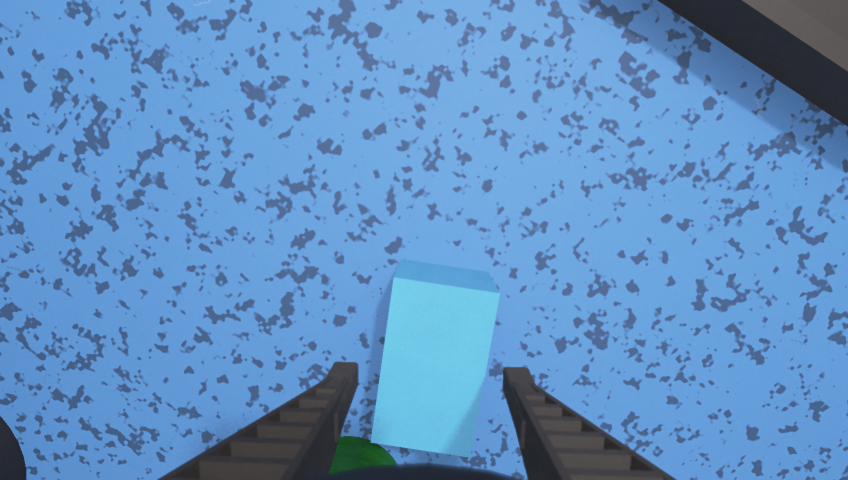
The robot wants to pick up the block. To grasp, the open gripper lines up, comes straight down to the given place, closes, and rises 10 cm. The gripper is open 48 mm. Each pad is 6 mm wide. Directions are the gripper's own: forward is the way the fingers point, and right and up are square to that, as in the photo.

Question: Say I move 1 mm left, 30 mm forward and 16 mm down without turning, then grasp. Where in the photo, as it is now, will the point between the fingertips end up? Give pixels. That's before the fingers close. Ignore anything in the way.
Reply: (428, 378)

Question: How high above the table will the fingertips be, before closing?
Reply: 17 mm

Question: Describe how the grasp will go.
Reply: It's held firmly, and lifts cleanly.

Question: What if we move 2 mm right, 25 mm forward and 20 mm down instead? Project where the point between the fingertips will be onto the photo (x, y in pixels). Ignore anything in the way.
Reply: (434, 392)

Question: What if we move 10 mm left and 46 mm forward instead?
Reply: (408, 326)

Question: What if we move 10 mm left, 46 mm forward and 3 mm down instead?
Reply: (407, 332)

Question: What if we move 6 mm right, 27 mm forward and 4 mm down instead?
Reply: (445, 353)

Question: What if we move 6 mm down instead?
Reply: (430, 392)
